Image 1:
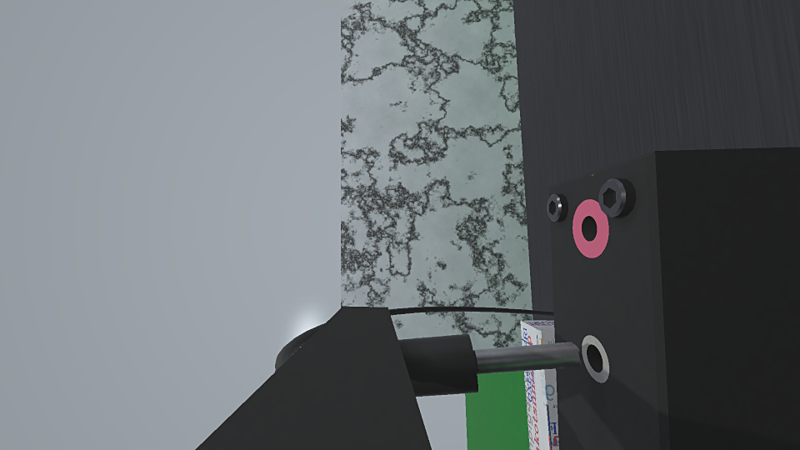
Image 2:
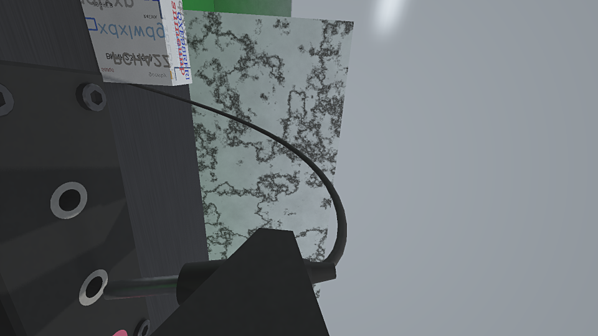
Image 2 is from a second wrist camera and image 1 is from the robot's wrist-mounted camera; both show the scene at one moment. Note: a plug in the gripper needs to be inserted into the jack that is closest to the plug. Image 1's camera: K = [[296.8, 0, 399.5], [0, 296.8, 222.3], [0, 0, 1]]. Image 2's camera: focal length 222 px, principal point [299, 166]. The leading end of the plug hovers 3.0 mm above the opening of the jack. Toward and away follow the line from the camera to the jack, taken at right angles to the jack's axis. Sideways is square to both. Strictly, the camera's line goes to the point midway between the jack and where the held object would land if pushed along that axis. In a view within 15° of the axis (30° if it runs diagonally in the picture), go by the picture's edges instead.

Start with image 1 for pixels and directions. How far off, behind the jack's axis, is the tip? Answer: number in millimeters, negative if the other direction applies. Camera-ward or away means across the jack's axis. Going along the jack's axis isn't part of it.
0
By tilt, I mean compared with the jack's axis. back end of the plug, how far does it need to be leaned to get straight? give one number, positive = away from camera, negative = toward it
-5°
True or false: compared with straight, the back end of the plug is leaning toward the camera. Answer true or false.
false
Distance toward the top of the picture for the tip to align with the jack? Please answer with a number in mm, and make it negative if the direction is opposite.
-1
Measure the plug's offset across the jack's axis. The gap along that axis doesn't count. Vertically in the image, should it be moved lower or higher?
Lower
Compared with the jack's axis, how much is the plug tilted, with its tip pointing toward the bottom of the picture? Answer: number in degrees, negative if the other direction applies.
-4
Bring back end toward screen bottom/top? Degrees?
Toward screen top, 4°
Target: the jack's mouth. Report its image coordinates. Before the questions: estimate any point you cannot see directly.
[594, 358]
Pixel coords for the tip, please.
[577, 354]
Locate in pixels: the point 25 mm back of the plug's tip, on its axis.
[433, 365]
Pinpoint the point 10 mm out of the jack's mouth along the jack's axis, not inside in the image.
[536, 358]
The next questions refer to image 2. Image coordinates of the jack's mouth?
[94, 286]
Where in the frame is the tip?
[107, 290]
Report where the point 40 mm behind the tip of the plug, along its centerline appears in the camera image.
[277, 275]
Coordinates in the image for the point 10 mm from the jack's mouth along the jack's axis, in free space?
[137, 288]
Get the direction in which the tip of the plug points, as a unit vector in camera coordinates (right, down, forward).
[-1.00, 0.06, -0.06]
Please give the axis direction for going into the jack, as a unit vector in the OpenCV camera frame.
[-1.00, -0.05, -0.03]
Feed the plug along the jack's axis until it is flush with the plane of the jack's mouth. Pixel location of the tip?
[94, 289]
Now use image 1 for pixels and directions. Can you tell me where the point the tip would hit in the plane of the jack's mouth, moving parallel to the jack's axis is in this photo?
[594, 353]
